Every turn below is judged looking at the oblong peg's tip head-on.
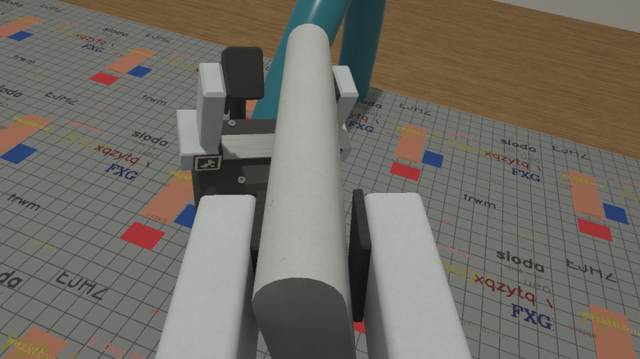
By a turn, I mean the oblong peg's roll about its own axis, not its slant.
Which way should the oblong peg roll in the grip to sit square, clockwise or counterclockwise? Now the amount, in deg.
counterclockwise, 8°
